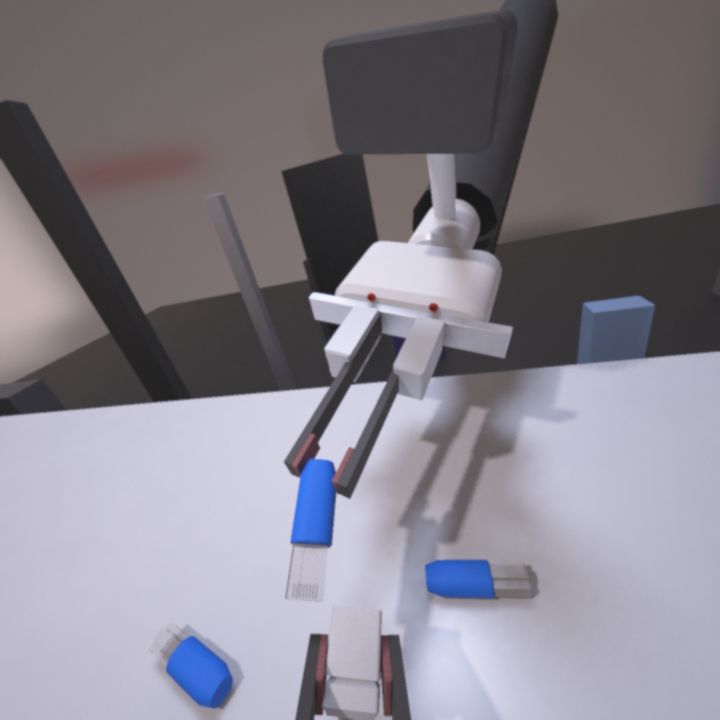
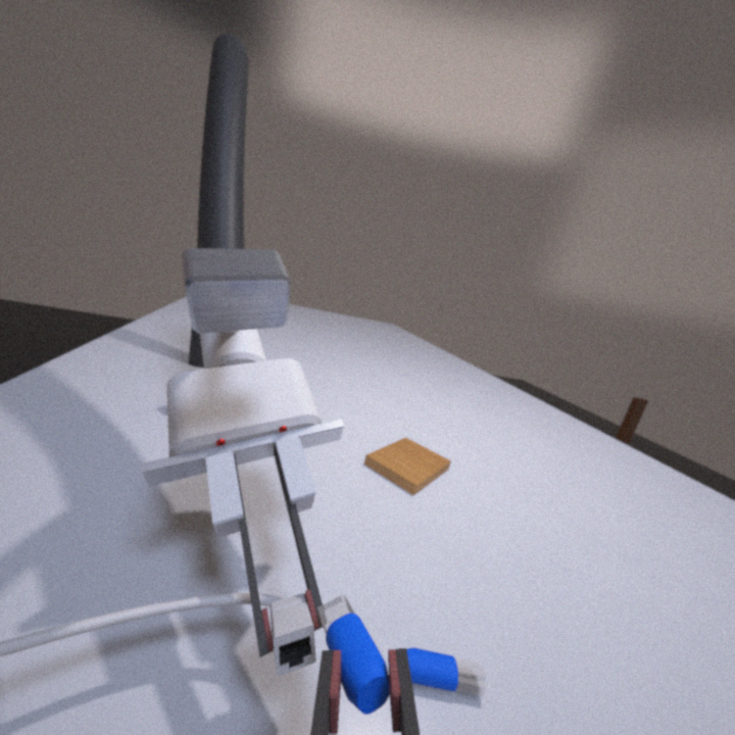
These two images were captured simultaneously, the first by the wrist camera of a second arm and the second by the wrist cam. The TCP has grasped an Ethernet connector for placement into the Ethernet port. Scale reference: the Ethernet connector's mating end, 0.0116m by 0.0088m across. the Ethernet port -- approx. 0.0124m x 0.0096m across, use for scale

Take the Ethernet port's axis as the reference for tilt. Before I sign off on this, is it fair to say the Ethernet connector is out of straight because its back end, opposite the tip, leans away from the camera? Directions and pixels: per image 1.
No
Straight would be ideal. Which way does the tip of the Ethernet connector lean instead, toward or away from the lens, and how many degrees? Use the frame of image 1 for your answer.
Away from the lens, 1.6°
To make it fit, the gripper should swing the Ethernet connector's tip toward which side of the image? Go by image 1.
Left
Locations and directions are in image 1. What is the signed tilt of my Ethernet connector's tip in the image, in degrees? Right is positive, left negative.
2.1°
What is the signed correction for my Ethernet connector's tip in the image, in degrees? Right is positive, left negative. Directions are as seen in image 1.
-2.1°
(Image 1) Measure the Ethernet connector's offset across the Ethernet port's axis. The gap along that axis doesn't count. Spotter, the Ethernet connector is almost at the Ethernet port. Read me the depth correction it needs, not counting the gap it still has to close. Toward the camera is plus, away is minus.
-9.4 mm
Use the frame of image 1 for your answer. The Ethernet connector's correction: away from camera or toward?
Away from the camera.
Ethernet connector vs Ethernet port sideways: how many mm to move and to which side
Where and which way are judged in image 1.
17.5 mm, right
